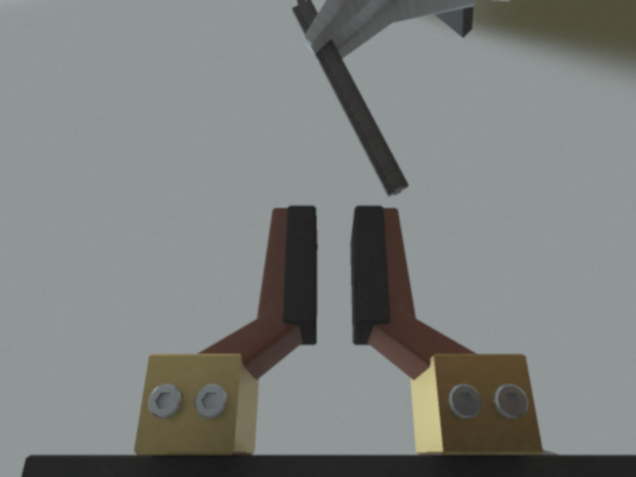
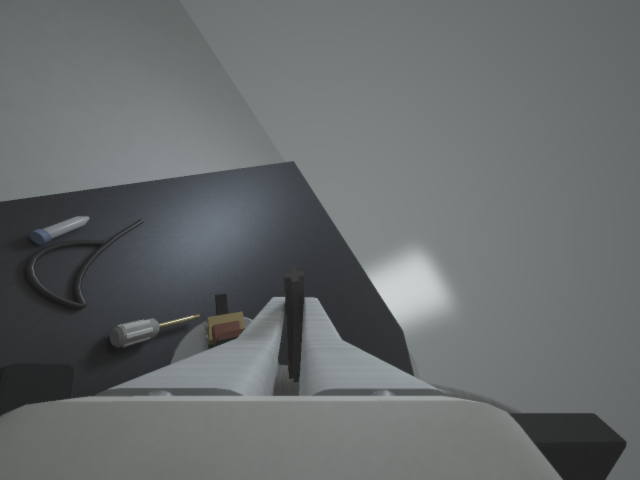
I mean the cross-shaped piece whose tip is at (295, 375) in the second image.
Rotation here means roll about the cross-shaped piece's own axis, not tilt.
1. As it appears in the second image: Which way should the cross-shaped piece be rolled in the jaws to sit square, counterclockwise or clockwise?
clockwise
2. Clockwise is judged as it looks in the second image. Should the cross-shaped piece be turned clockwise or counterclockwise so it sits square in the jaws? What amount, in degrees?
clockwise, 12°
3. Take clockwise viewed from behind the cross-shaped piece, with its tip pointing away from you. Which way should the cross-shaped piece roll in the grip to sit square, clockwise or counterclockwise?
clockwise
